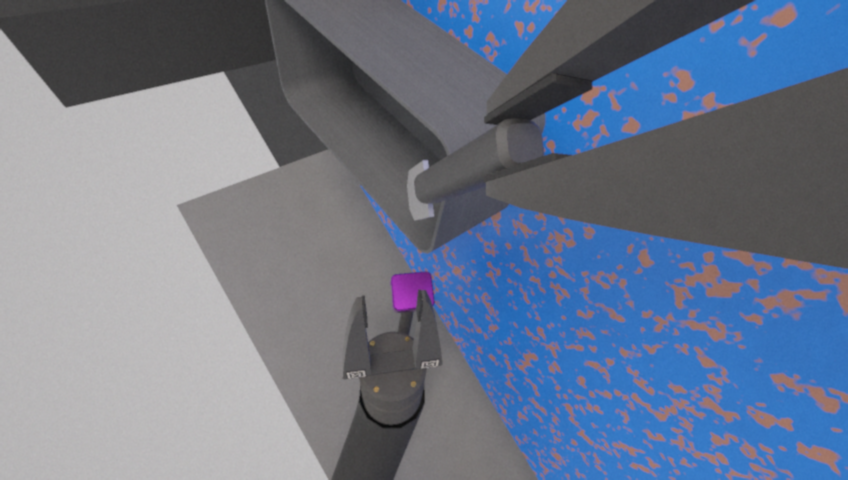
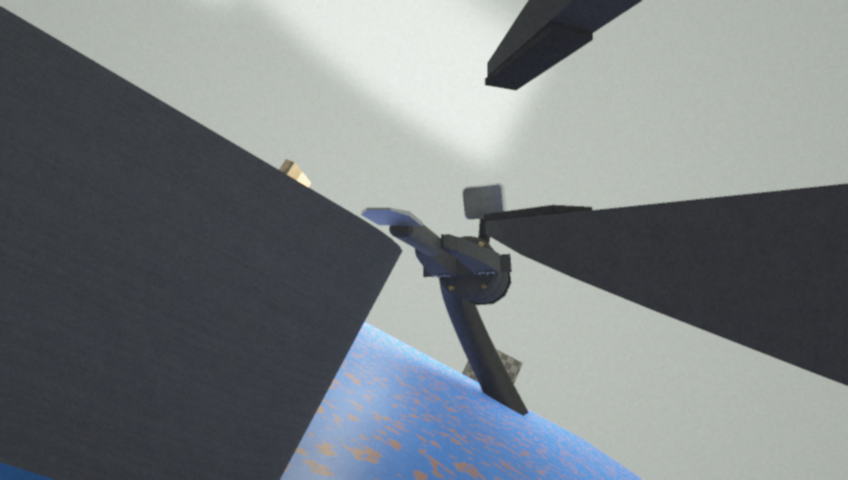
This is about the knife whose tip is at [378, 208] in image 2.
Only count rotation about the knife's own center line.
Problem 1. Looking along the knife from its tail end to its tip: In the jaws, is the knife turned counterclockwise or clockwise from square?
counterclockwise
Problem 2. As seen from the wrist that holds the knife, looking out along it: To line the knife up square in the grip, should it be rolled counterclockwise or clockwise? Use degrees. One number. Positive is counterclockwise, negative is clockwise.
-7
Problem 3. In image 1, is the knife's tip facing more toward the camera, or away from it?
away
